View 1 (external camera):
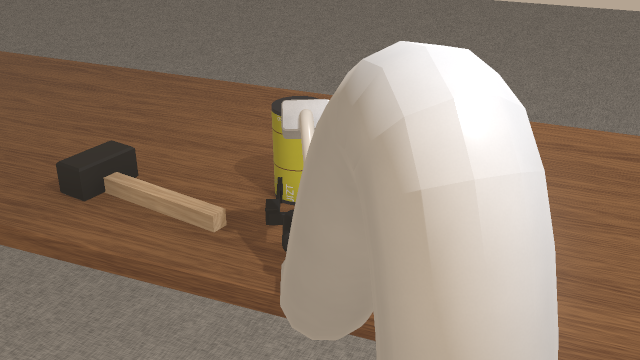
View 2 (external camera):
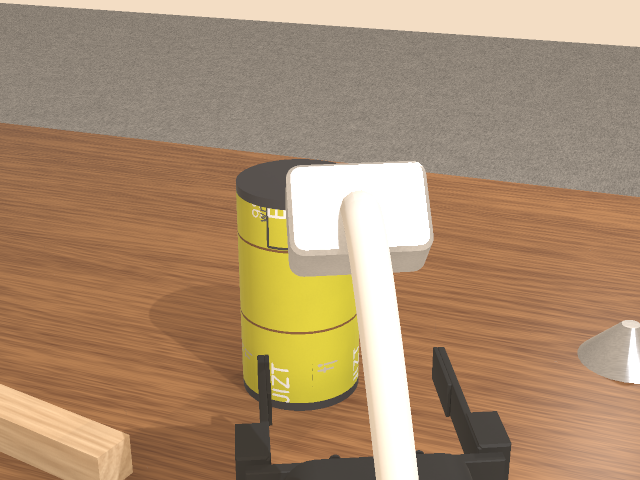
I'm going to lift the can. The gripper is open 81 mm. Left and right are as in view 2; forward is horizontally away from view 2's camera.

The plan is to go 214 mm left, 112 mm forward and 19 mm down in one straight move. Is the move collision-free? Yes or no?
No
